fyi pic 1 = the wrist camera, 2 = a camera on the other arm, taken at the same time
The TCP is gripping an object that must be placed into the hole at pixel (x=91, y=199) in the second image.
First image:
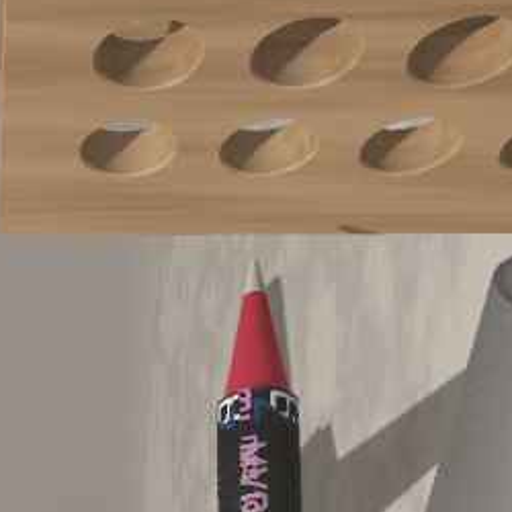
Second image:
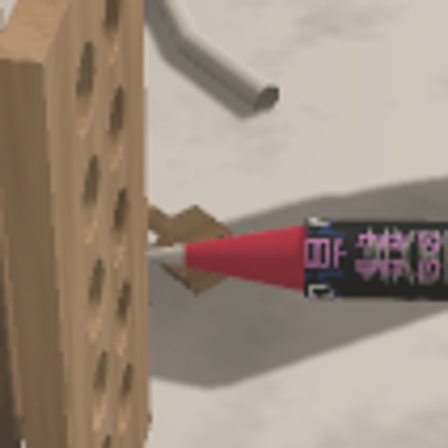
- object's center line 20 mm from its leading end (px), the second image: (332, 259)
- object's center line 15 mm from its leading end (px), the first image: (256, 387)
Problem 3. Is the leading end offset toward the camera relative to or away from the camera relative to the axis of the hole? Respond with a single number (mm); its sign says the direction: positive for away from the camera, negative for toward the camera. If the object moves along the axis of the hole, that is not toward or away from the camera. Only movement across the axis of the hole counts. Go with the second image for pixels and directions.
-7
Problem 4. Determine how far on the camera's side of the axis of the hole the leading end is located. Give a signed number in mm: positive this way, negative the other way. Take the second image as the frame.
7
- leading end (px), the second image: (145, 254)
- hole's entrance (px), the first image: (269, 148)
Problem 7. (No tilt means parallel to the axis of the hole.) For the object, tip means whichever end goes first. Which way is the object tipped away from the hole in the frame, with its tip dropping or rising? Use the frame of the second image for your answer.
dropping
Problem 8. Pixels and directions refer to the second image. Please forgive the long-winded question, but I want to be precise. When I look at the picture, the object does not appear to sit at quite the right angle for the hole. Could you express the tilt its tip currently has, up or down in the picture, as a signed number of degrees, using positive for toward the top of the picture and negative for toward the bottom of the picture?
-4°
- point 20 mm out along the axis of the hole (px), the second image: (269, 216)
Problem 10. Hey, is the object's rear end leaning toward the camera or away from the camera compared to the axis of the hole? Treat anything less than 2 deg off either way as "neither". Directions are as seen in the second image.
away
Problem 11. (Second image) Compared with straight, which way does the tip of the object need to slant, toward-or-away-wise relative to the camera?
Away from the camera
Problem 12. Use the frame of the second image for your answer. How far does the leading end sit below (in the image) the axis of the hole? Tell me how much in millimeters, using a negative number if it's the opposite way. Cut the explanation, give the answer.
5
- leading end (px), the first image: (254, 262)
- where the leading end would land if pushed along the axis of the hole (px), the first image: (251, 196)
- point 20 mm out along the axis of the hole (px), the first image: (275, 331)
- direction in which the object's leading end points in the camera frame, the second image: [-0.99, -0.03, 0.11]
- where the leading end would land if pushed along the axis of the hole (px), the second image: (74, 247)
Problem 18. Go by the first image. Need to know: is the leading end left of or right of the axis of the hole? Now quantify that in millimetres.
2 mm left
